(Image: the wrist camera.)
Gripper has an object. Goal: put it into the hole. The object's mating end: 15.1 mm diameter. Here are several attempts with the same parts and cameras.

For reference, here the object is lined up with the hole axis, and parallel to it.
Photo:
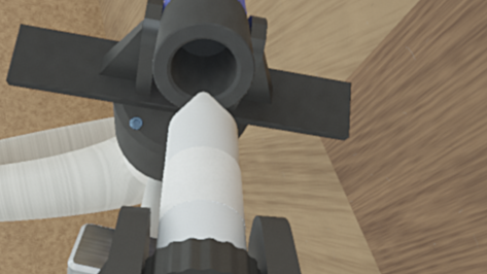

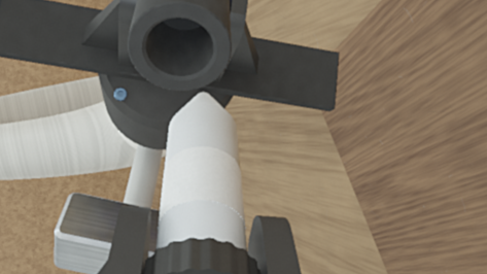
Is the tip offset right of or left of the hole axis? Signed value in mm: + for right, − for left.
6.8
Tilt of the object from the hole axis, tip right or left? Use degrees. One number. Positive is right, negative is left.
-0.2
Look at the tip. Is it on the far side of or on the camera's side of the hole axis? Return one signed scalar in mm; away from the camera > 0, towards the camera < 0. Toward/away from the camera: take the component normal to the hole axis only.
3.4
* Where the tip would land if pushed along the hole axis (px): (204, 62)

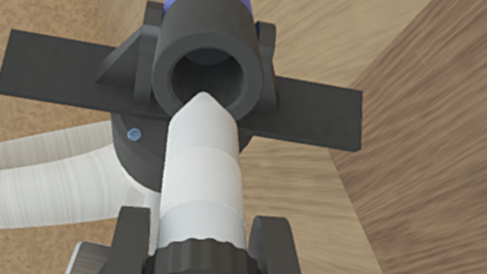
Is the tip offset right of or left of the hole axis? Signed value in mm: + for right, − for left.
-1.0
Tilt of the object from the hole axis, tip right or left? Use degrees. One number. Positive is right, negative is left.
0.0
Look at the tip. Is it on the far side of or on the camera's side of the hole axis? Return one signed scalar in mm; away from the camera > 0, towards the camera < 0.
3.4
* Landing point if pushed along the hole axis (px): (203, 94)

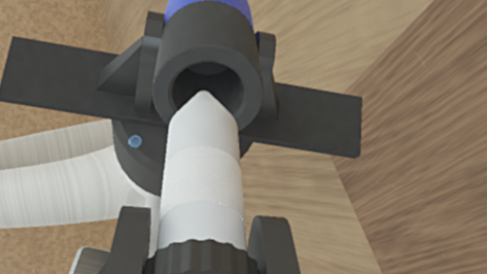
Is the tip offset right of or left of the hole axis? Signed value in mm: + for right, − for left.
-1.1
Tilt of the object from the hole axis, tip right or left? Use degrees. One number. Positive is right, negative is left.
0.0
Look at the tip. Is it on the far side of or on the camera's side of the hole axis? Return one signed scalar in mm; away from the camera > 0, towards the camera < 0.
-0.1
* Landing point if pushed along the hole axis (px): (203, 95)
